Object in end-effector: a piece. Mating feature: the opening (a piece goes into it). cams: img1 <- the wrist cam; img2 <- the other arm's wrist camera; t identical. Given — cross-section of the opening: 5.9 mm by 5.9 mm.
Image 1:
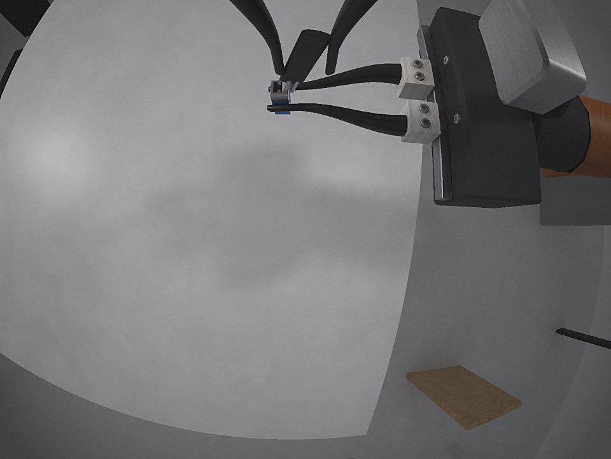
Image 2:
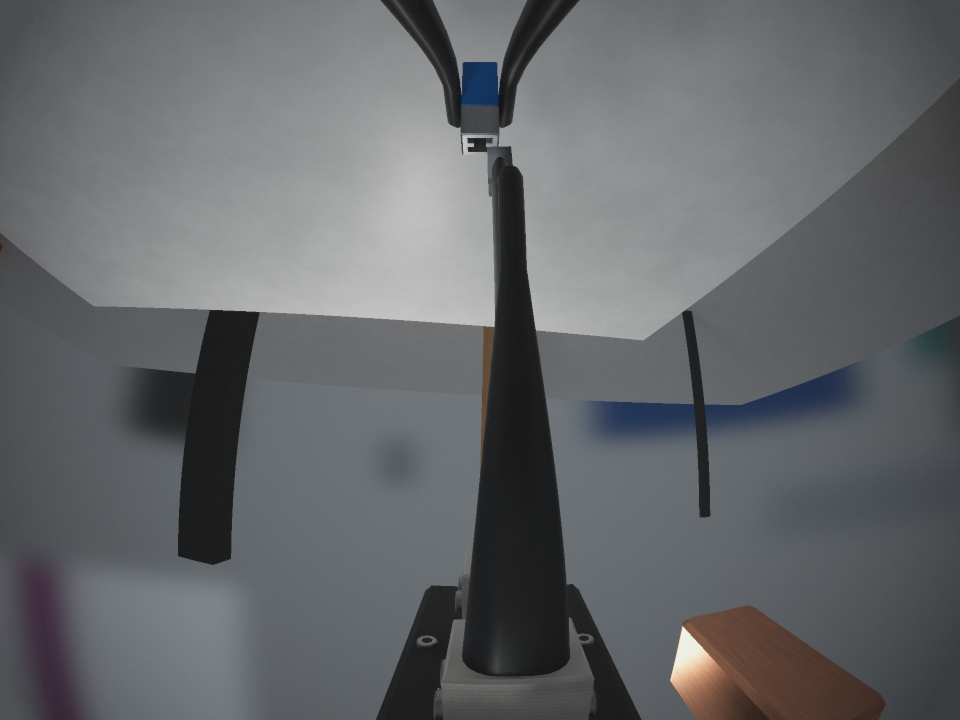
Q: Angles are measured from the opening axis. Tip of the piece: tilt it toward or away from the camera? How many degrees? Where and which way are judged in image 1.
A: Toward, 4°

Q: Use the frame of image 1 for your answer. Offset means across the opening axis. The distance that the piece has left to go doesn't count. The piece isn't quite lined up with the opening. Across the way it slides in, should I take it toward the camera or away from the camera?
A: away

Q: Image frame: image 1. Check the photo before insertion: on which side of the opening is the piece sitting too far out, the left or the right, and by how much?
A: The right, 3.9 mm

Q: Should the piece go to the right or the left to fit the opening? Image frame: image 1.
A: It should go to the left.

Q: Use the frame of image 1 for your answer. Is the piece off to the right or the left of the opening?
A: It's off to the right.

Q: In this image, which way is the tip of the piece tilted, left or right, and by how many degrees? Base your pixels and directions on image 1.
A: Left, 17 degrees
